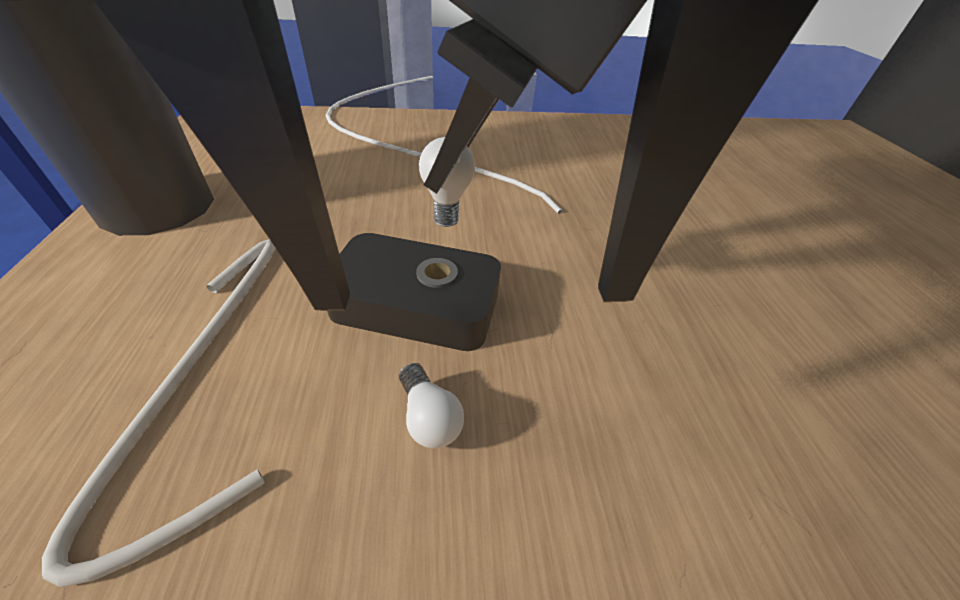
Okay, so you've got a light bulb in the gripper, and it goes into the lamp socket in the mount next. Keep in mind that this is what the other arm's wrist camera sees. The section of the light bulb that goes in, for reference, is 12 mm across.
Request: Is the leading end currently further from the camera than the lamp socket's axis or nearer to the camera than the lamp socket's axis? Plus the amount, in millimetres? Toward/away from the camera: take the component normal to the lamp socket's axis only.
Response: nearer, 1.1 mm
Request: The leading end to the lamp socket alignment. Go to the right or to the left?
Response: left
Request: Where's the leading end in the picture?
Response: [446, 220]
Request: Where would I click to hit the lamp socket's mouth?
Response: [437, 270]
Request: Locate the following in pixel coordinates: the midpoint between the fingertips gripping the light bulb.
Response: [442, 173]
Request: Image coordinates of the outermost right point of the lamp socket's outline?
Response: [449, 270]
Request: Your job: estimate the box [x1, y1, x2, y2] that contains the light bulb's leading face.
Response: [434, 214, 458, 227]
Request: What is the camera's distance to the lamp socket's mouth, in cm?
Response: 21.6 cm
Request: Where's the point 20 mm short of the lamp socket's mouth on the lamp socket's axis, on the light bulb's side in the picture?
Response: [436, 240]
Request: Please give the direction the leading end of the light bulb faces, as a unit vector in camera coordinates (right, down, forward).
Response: [-0.07, 0.75, 0.66]
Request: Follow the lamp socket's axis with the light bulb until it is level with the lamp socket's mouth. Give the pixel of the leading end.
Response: [446, 272]
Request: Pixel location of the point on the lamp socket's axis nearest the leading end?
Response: [436, 219]
